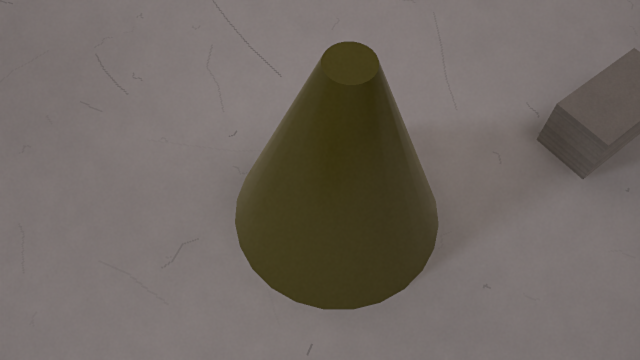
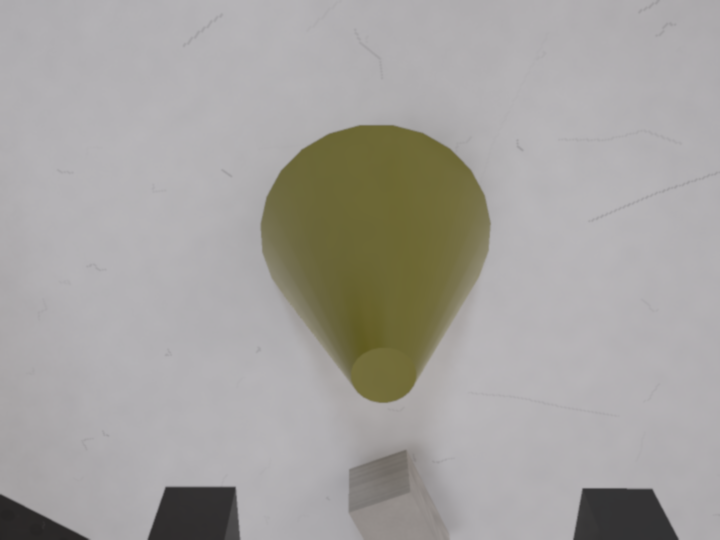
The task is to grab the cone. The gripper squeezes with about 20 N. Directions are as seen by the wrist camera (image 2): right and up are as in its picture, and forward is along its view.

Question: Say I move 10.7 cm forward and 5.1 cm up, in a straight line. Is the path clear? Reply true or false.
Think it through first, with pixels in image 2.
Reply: Path of the gripper's tip: (406, 530) to (382, 234)
Height above the table: 14.4 cm to 2.5 cm
After 10.6 cm, a finger hits the cone at (295, 281).
Answer: false
